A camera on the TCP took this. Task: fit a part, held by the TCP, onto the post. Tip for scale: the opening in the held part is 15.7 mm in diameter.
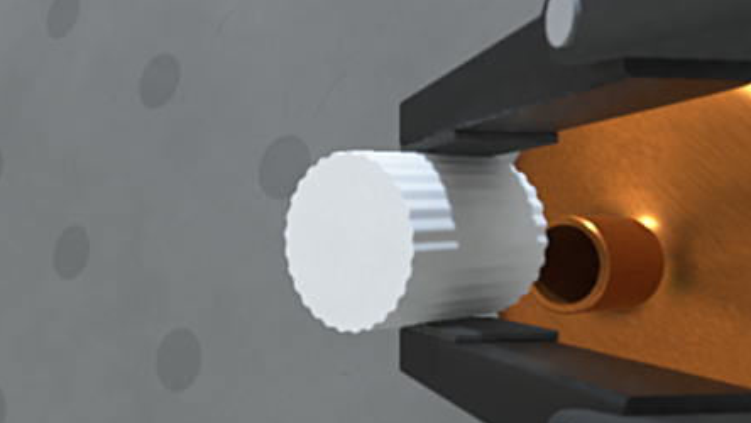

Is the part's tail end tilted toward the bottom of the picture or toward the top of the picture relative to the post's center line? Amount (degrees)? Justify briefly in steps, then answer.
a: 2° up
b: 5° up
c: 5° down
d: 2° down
Leading end at x=478, y=234
20 mm back along its center line: x=373, y=240
If it were straight, that would be at x=373, y=234
The difference has a component of 5.9 px toward the bottom of the picture
At about 8.41 px/mm, that's 5.9 / 8.41 = 0.7 mm
Its tail end leans asin(0.7 / 20) = 2° that way, so its leading end points toward the top of the picture
=> d
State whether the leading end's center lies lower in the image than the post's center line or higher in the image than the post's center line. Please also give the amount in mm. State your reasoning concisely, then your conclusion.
Leading end at x=478, y=234, post at x=563, y=264
Gap along the axis ≈ 19.1 mm
Pushed straight on, it lands at x=560, y=235
Its miss has a component of 29.8 px toward the top of the picture
Scale that way ≈ 6.91 px/mm
Offset = 29.8 / 6.91 = 4.3 mm
=> Higher, 4.3 mm
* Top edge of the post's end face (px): x=562, y=215
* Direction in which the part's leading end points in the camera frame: [0.76, -0.03, 0.64]
